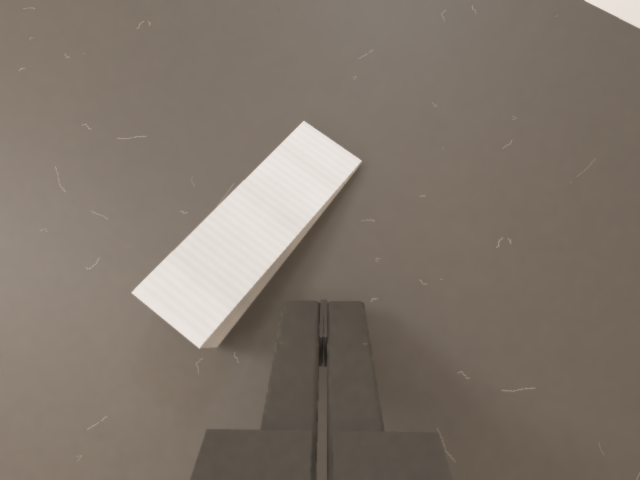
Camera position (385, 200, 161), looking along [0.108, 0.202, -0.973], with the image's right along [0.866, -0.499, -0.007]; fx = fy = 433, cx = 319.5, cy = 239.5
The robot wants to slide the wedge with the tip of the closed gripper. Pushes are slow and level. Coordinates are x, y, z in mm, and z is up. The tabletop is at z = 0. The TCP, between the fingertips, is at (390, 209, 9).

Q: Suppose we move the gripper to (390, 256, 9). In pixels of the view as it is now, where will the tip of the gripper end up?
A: (258, 201)

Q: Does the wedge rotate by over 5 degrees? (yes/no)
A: yes
